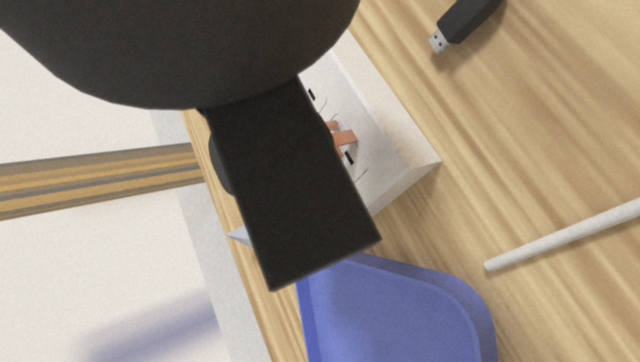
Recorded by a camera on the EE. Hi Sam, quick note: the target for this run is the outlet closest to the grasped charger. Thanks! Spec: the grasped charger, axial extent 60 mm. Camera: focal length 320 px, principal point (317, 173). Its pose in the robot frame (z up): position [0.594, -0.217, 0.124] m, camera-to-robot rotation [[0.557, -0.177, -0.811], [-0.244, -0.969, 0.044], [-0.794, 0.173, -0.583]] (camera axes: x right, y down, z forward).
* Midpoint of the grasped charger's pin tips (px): (341, 134)
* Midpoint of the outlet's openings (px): (337, 156)
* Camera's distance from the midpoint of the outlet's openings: 15.9 cm
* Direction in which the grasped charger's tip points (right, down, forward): [0.76, -0.23, 0.61]
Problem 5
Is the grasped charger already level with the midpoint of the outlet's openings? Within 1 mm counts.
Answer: Yes
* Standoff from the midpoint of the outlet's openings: 0.8 mm
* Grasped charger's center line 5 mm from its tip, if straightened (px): (333, 135)
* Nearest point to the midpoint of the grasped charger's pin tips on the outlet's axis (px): (336, 157)
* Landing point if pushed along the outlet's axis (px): (343, 134)
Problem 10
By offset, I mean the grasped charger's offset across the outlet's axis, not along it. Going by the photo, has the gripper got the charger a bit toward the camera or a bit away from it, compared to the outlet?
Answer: A bit toward the camera, 6.5 mm.
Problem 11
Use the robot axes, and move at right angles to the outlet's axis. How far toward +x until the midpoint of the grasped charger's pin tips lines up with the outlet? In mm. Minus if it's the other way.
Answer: -8.0
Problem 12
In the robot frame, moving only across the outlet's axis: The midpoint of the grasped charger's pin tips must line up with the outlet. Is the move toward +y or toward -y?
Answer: -y
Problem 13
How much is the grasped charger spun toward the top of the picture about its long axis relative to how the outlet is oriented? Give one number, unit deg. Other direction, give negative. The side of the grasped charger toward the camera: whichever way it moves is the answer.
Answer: -3
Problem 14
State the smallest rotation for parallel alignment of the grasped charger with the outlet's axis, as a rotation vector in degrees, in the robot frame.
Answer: [-4, -2, 0]
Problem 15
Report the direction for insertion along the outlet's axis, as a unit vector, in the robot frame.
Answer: [0.00, 0.00, -1.00]
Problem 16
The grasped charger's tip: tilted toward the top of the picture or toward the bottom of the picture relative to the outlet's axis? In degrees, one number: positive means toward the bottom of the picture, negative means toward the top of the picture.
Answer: -3
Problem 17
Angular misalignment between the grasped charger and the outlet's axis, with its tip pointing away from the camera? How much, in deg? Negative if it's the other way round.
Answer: 2
